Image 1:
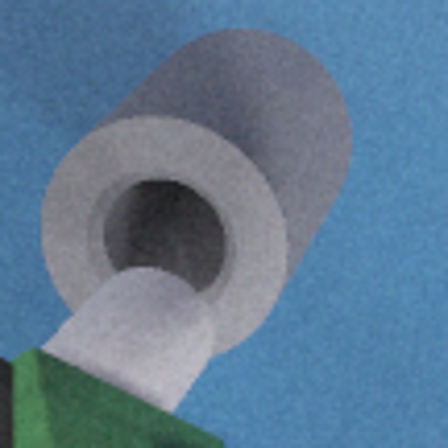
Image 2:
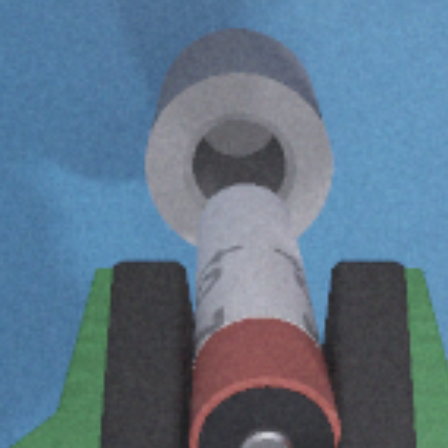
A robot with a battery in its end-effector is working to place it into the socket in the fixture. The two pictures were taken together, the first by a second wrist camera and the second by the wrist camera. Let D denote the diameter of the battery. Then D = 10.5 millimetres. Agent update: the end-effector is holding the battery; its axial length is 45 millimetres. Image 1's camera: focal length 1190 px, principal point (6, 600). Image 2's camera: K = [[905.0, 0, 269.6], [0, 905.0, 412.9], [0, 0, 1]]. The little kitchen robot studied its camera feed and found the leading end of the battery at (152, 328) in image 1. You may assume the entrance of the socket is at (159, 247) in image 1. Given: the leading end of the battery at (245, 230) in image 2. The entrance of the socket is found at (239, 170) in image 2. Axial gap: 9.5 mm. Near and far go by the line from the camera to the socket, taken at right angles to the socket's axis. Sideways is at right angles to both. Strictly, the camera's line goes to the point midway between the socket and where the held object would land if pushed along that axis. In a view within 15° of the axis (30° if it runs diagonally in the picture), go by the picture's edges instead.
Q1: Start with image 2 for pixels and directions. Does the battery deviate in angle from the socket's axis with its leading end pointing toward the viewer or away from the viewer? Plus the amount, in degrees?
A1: Away, 3°
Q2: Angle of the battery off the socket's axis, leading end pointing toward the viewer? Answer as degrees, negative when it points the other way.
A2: -3
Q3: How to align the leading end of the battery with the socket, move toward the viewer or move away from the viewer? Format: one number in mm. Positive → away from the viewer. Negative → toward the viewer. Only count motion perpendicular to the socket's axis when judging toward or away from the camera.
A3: -3.6
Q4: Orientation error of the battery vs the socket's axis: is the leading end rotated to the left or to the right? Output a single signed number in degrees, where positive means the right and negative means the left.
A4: -1
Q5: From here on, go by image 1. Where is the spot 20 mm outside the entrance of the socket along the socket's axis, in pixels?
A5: (71, 358)
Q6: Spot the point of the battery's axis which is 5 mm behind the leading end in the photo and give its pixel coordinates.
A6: (129, 354)
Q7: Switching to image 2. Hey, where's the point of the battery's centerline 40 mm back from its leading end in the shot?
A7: (263, 417)
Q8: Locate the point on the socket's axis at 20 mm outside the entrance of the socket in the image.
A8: (241, 237)
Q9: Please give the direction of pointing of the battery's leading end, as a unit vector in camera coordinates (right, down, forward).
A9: [-0.06, -0.51, 0.86]
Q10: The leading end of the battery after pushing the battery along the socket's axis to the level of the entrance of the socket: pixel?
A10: (244, 199)
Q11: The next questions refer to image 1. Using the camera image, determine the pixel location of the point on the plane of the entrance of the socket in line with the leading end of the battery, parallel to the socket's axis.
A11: (188, 278)
